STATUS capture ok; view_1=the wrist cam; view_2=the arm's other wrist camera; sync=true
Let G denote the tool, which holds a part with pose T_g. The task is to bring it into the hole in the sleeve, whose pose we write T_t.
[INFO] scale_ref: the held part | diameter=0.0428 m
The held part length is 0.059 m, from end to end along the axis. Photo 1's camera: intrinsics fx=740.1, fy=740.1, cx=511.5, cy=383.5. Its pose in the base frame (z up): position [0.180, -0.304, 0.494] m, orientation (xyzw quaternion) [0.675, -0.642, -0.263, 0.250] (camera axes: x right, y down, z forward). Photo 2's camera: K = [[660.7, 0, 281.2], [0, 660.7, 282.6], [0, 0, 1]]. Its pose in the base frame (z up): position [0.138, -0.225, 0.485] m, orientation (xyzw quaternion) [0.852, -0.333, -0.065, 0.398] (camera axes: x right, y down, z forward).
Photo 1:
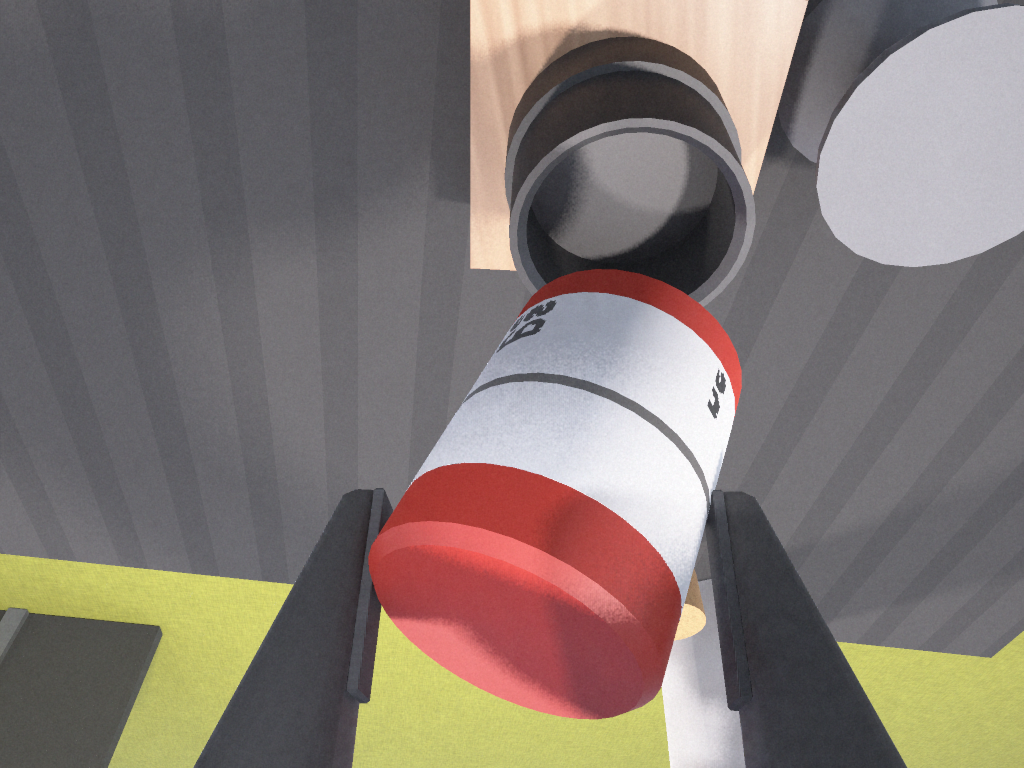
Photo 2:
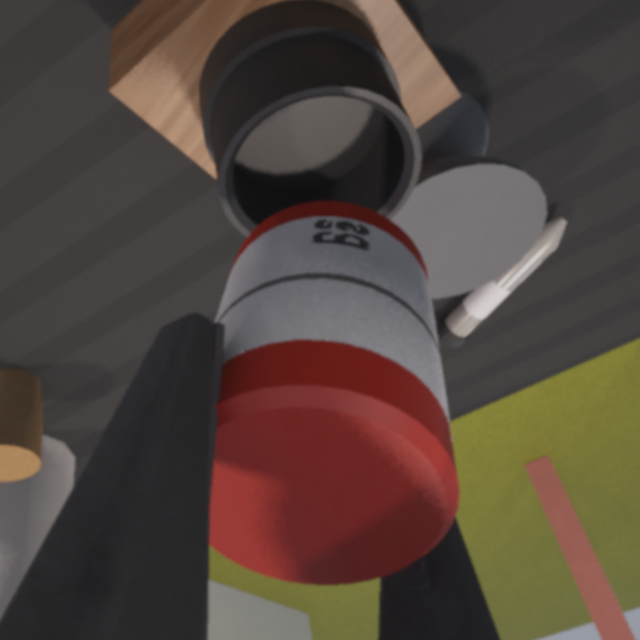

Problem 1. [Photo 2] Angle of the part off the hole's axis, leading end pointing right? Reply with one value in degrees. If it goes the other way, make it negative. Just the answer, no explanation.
+10

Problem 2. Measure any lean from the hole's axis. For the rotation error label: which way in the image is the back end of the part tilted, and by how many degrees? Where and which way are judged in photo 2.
Left, 10°

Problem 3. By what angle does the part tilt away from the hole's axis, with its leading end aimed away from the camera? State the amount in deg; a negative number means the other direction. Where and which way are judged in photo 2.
+18

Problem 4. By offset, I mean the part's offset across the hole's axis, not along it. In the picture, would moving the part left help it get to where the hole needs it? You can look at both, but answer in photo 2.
No

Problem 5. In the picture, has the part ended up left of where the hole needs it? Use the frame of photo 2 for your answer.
Yes
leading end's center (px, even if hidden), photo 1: [625, 360]
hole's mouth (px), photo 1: [630, 237]
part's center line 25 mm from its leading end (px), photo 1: [583, 456]
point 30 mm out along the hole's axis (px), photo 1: [643, 320]
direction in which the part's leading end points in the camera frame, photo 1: [0.38, -0.65, 0.66]
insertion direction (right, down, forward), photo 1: [0.03, -0.67, 0.74]
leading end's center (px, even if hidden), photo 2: [329, 285]
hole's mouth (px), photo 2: [320, 179]
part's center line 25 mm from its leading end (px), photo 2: [323, 356]
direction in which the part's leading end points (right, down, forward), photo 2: [0.11, -0.54, 0.84]
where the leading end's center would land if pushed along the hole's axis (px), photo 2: [300, 181]
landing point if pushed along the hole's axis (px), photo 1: [612, 253]
